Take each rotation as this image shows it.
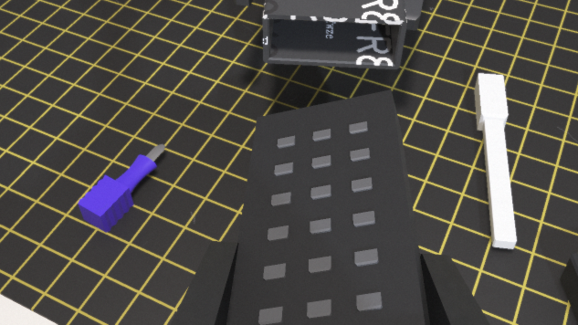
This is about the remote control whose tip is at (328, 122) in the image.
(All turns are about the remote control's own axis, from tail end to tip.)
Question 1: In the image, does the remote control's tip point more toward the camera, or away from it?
away
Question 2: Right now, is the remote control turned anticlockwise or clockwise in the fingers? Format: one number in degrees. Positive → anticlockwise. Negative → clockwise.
17
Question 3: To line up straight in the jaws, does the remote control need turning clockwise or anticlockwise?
clockwise
